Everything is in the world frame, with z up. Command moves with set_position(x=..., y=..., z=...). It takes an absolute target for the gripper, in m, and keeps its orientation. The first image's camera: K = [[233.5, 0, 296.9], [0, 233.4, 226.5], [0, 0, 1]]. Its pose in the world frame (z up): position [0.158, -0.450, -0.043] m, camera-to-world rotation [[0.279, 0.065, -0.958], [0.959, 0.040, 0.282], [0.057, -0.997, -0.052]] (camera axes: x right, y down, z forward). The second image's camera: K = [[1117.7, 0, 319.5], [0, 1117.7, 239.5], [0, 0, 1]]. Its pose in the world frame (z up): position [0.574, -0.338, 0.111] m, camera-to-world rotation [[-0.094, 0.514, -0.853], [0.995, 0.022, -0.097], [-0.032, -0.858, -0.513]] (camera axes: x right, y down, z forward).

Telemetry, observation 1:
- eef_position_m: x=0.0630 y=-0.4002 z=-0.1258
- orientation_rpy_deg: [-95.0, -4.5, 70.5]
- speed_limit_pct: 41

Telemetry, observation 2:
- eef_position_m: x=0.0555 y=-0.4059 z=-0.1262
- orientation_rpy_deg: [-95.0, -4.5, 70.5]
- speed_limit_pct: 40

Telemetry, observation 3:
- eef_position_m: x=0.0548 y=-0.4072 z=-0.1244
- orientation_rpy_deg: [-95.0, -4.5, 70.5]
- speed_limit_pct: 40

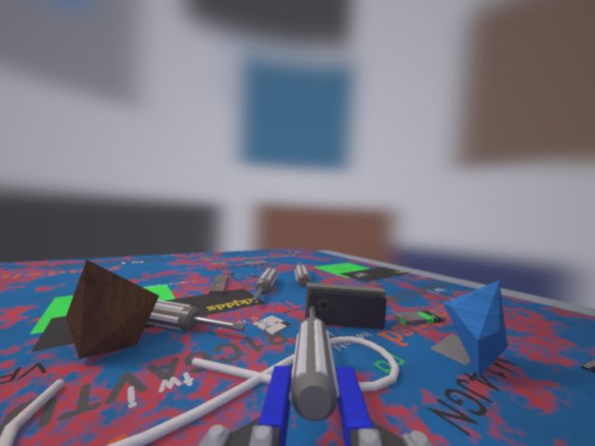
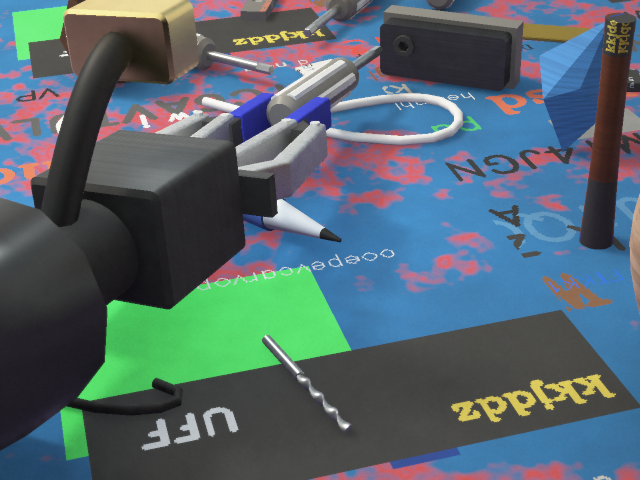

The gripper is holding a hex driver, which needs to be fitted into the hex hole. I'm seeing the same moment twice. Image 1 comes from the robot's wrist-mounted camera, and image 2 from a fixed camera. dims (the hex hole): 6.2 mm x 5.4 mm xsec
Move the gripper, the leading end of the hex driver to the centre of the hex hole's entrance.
set_position(x=0.0498, y=-0.3929, z=-0.1244)
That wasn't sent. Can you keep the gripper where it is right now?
set_position(x=0.0548, y=-0.4072, z=-0.1244)
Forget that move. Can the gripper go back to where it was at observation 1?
set_position(x=0.0630, y=-0.4002, z=-0.1258)
